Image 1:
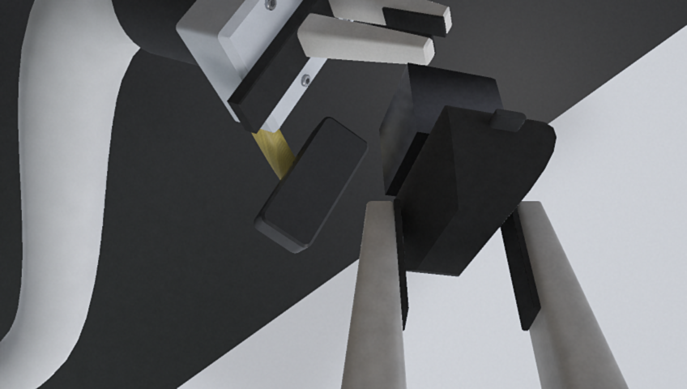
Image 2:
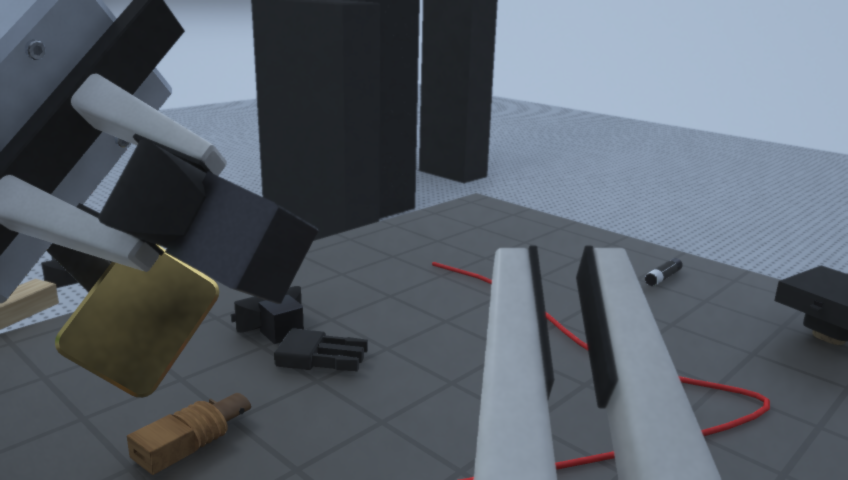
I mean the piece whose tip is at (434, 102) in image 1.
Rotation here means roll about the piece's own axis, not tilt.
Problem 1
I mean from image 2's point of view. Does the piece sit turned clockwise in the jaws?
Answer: no

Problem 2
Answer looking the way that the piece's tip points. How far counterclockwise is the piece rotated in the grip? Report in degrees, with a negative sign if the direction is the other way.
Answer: -14

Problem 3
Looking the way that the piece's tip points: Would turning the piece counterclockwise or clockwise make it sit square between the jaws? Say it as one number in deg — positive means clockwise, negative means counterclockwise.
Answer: -14
